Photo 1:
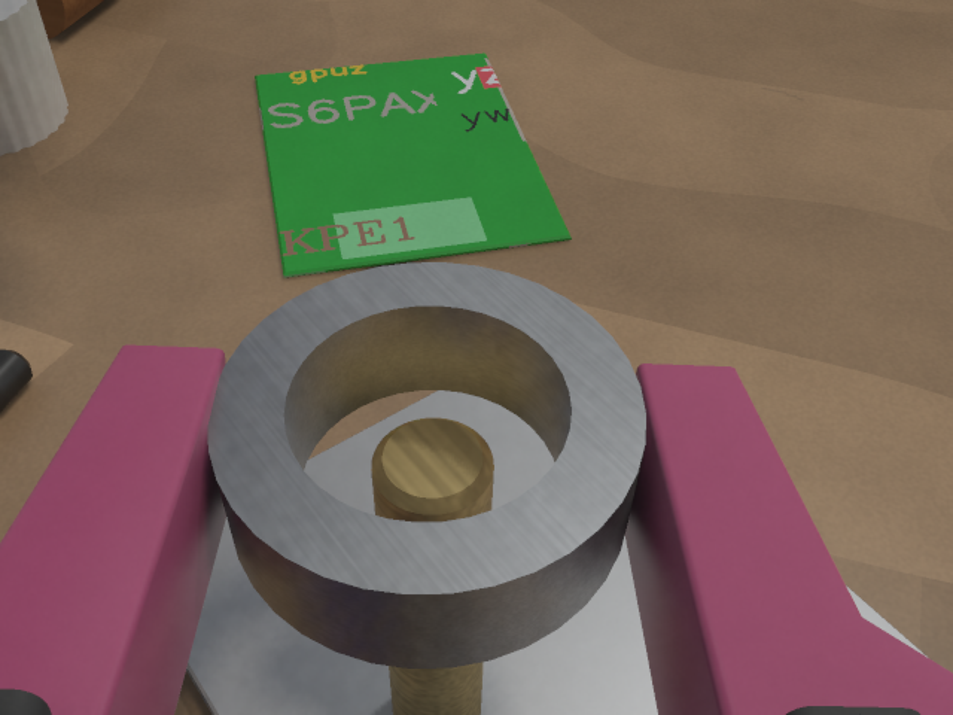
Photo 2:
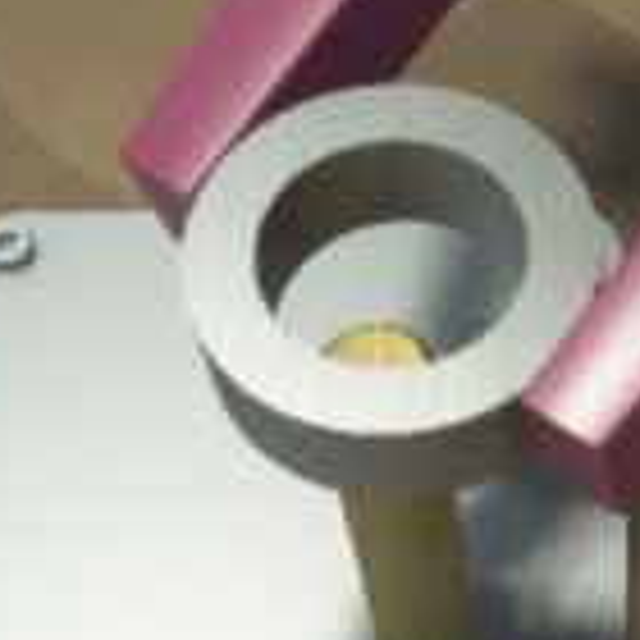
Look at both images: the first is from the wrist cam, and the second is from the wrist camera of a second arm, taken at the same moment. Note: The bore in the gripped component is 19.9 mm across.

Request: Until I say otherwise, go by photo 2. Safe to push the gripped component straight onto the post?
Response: Yes. It's lined up and straight, so push it straight on.
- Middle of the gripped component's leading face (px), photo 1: (430, 486)
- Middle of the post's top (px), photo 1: (432, 457)
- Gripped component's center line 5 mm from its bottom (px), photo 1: (429, 444)
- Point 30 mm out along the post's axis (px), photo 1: (427, 135)
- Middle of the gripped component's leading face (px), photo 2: (403, 328)
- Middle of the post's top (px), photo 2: (373, 372)
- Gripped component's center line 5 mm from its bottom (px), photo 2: (397, 289)
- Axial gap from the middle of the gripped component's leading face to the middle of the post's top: 0.12 cm
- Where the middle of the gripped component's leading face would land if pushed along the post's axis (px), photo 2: (405, 338)
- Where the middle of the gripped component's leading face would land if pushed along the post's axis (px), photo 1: (430, 496)
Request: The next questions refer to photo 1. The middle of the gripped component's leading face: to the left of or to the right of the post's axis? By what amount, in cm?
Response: 0.02 cm left
